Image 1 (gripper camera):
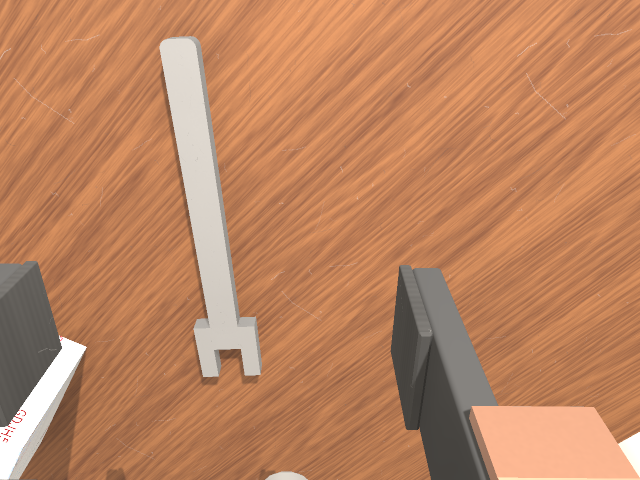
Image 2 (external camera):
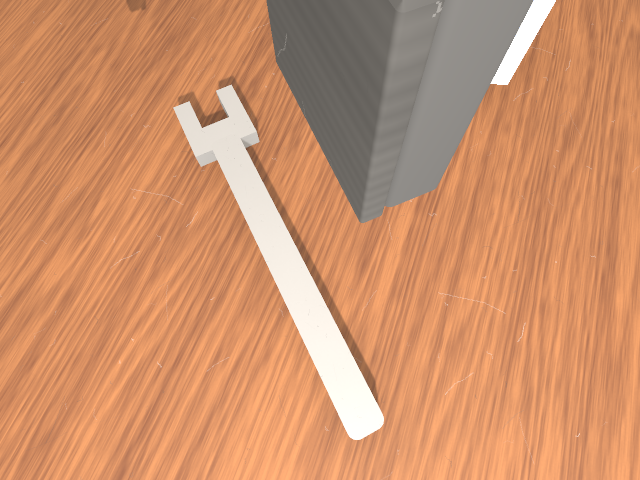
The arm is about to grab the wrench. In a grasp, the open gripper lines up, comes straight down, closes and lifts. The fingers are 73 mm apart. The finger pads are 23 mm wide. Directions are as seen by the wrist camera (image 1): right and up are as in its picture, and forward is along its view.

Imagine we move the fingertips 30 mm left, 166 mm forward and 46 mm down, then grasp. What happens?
It's held firmly, and lifts cleanly.

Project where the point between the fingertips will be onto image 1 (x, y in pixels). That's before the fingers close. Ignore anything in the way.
(227, 350)

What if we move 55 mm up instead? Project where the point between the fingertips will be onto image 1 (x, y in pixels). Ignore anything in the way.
(223, 52)

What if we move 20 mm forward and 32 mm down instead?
(238, 424)

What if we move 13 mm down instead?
(223, 369)

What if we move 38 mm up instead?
(223, 128)

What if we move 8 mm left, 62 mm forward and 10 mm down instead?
(235, 311)

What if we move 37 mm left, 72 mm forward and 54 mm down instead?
(160, 430)

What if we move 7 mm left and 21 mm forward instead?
(214, 296)

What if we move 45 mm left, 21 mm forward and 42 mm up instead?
(63, 130)
